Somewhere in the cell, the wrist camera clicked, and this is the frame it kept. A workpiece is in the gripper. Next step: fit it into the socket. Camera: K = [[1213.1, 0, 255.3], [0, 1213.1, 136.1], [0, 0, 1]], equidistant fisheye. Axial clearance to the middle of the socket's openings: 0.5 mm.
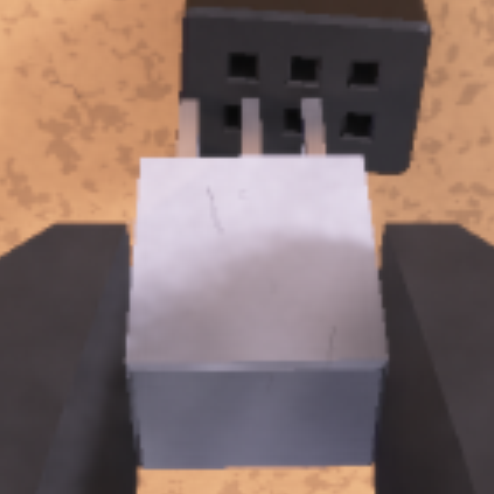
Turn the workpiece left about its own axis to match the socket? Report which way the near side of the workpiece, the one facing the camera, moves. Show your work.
Across its tip, its midline runs from [181, 130] to [319, 128]
Matched to the socket, that would run from [181, 126] to [318, 132]
So it's rolled about 4° left
=> No
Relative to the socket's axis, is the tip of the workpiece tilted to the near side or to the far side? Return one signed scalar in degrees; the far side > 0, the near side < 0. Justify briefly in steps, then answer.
If it were straight, the workpiece would be seen about 33° from end-on
It's seen about 39° from end-on
Its rear end leans 39 - 33 = 6° to the far side, so its tip points to the near side
=> -6
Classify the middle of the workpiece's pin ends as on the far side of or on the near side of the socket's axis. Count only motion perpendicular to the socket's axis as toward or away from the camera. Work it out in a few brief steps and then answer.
Tip at [250, 129], socket at [301, 98]
Gap along the axis ≈ 0.5 mm
Pushed straight in, it lands at [250, 125]
Its miss has a component of 25.7 px to the far side
Scale that way ≈ 14.54 px/mm
Offset = 25.7 / 14.54 = 1.8 mm
=> Far side
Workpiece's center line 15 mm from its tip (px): [254, 321]
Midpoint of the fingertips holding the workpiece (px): [255, 308]
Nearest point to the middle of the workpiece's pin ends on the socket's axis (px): [301, 102]
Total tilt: 6 degrees
